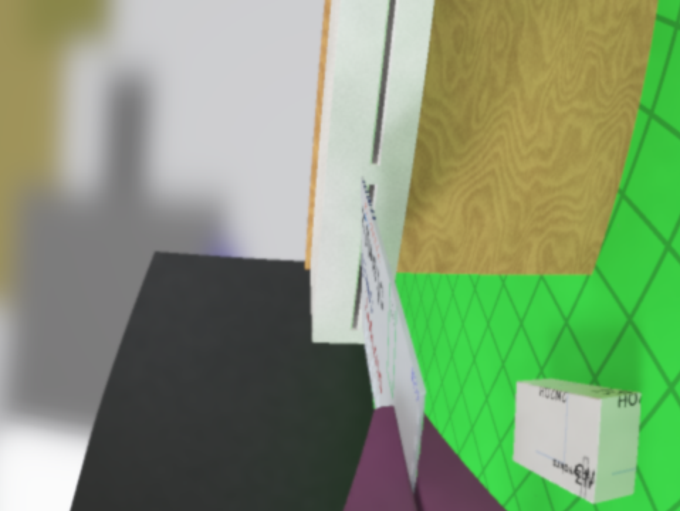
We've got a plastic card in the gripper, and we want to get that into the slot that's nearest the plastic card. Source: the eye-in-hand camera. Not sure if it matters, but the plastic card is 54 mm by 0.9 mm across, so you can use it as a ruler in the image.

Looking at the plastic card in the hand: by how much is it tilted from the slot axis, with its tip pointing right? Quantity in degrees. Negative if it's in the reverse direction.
0

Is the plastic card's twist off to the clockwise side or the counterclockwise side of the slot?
counterclockwise

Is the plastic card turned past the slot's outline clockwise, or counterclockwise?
counterclockwise

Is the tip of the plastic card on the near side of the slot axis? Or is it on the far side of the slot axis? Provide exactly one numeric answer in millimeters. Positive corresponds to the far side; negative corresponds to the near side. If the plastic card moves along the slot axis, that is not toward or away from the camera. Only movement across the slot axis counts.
-6.0

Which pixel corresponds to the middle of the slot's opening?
(362, 263)

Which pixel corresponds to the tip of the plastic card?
(362, 257)

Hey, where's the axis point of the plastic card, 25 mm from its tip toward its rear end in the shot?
(372, 303)

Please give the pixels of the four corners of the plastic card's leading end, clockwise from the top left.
(360, 180), (363, 180), (364, 322), (362, 322)

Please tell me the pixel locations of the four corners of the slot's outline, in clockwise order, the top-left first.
(369, 186), (375, 187), (357, 328), (352, 328)

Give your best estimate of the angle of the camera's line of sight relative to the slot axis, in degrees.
31

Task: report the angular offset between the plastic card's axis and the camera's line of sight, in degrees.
31

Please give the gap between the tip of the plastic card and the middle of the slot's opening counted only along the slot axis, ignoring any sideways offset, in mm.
6.6

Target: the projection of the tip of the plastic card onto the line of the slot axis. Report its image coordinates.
(365, 273)

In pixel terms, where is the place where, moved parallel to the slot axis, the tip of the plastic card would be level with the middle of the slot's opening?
(360, 247)
